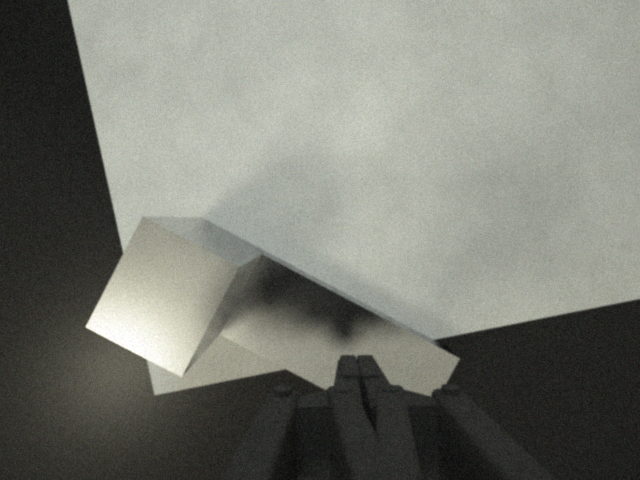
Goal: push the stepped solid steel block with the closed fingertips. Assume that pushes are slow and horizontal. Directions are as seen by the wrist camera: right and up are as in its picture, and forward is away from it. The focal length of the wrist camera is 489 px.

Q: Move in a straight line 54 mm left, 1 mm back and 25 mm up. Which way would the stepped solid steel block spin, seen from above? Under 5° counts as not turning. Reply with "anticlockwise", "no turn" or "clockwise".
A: no turn
